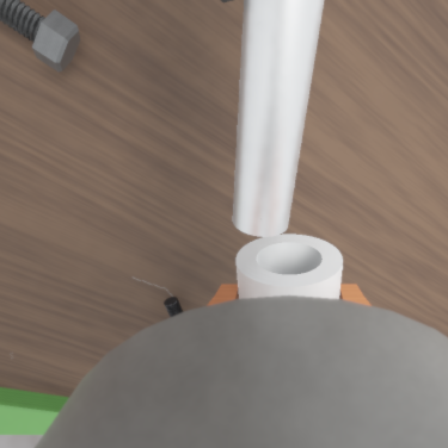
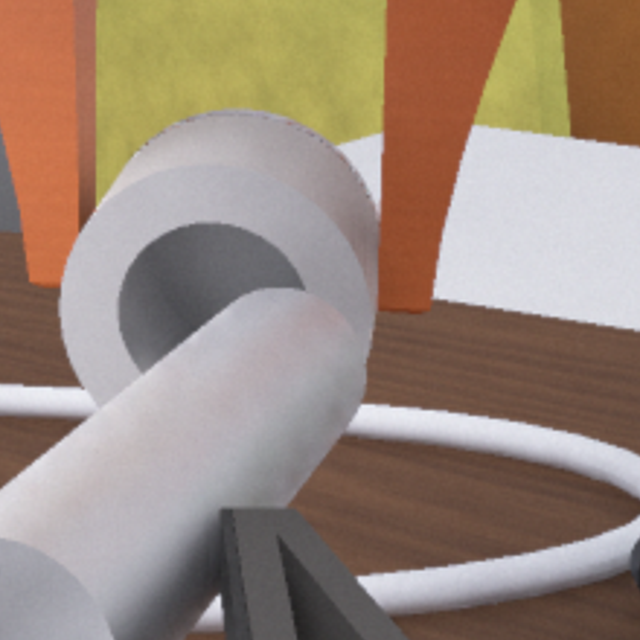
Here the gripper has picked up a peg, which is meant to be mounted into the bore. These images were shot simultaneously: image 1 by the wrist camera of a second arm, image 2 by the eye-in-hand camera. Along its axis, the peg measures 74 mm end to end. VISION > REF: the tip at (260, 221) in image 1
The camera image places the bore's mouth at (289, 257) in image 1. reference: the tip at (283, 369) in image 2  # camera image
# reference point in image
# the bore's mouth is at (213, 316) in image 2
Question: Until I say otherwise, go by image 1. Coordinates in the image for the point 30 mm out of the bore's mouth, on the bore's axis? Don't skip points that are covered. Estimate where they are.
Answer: (289, 152)
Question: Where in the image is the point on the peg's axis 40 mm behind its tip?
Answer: (278, 57)
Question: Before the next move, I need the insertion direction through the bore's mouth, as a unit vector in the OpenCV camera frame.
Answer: [0.00, 0.83, 0.55]
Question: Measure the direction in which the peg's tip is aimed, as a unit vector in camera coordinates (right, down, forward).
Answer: [-0.14, 0.76, 0.63]
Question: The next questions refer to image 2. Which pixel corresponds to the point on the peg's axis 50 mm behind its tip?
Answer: (119, 538)
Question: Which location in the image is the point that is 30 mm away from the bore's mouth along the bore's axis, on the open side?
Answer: (166, 432)
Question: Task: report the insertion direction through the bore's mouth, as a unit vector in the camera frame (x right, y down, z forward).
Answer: [0.19, -0.18, 0.97]
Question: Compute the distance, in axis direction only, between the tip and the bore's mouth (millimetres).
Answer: 11.0 mm
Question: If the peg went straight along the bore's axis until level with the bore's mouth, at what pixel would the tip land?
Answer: (294, 330)
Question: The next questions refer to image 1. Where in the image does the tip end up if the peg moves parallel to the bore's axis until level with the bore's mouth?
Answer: (261, 256)
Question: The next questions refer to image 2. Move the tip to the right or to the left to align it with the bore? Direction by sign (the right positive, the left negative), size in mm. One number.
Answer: -7.9
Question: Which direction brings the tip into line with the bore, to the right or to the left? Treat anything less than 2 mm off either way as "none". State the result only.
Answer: Left
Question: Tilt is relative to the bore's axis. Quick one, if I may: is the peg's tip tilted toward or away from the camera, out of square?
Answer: Away
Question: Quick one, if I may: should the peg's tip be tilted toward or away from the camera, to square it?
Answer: Toward
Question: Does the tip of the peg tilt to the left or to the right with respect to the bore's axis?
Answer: Right
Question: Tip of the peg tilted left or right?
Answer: Right
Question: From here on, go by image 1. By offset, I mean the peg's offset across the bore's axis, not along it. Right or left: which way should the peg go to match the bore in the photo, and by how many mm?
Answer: Right, 8.0 mm
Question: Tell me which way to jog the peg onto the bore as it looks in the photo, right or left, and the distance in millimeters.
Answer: Right, 8.0 millimeters
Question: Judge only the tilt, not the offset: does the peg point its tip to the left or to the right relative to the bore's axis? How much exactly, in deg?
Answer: Left, 7.6 deg
